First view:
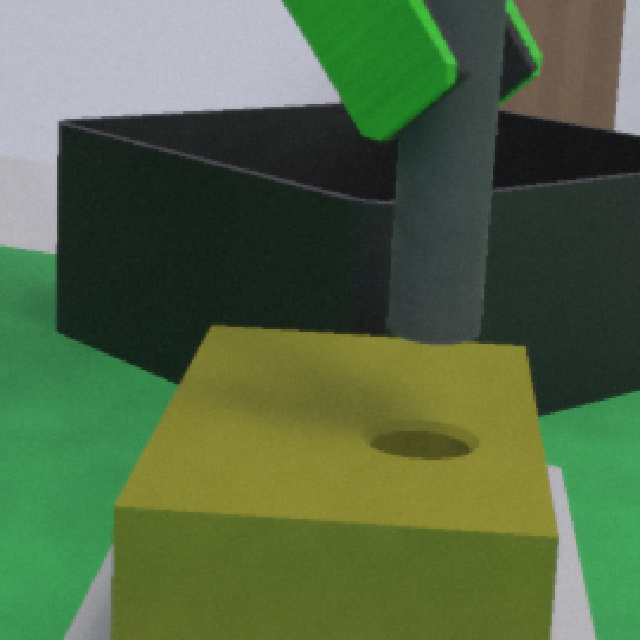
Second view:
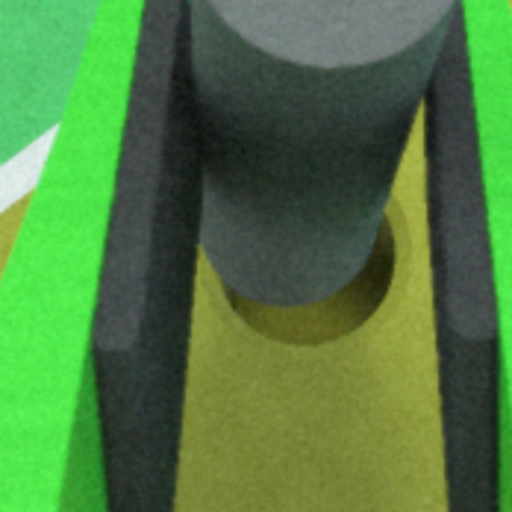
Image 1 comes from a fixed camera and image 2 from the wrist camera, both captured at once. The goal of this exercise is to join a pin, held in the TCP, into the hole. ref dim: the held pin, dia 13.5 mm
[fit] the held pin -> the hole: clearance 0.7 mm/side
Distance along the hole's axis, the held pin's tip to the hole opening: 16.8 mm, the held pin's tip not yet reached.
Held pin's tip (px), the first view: (434, 328)
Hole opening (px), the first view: (420, 438)
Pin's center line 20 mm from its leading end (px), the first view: (443, 195)
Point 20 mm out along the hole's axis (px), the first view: (429, 307)
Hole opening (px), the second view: (305, 253)
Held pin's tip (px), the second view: (287, 217)
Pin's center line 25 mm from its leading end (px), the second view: (298, 140)
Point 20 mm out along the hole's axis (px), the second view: (296, 217)
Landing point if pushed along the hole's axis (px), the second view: (295, 248)
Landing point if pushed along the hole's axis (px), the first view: (426, 438)
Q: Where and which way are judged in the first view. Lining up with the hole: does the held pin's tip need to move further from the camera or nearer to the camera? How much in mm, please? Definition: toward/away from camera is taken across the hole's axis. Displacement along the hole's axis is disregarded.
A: 0 mm
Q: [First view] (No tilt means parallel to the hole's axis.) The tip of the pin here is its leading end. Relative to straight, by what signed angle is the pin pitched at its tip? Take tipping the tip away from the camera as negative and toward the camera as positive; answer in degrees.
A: -5°
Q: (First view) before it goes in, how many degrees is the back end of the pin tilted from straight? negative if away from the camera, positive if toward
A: +5°
